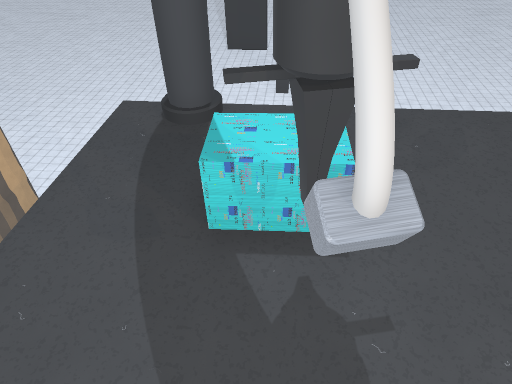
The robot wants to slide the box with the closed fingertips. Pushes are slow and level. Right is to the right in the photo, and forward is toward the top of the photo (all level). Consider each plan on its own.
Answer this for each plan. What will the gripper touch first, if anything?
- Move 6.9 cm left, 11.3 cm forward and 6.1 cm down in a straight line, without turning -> The box
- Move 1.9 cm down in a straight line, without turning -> Nothing
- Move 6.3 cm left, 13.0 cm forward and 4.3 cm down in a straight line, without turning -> The box
